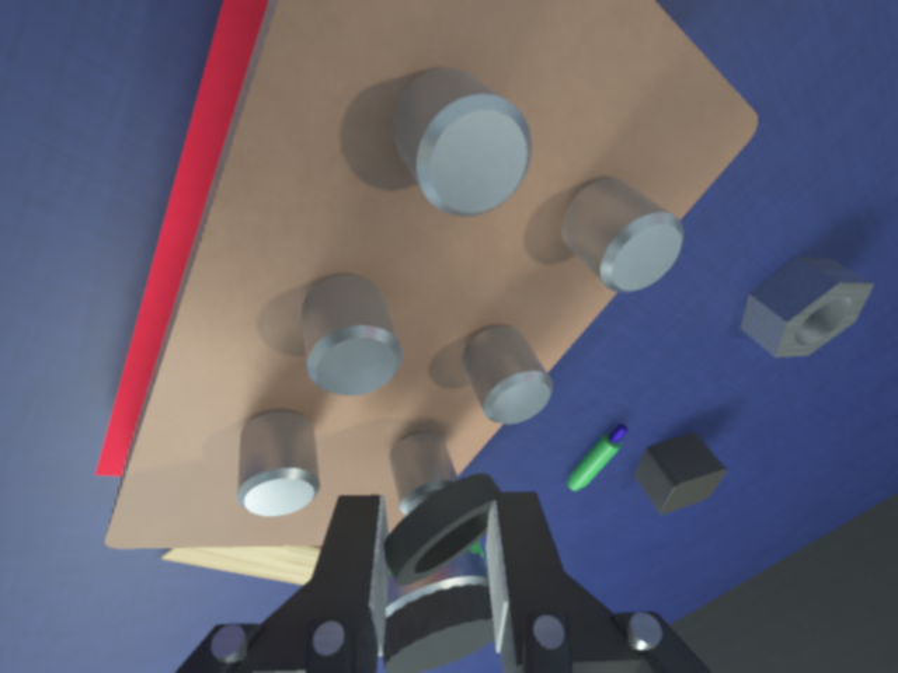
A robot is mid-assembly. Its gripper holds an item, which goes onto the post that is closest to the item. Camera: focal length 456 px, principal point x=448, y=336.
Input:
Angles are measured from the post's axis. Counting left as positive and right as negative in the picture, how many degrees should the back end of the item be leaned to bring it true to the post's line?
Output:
15°
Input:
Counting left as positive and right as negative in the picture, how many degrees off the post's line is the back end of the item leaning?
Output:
-15°
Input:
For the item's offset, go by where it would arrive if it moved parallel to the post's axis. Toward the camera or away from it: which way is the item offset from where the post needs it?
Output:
Toward
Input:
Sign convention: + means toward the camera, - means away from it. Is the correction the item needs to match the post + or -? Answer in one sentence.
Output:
The correction is -.
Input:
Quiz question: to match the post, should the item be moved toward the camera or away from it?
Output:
Away from it
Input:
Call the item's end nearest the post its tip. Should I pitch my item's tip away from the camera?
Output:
Yes.
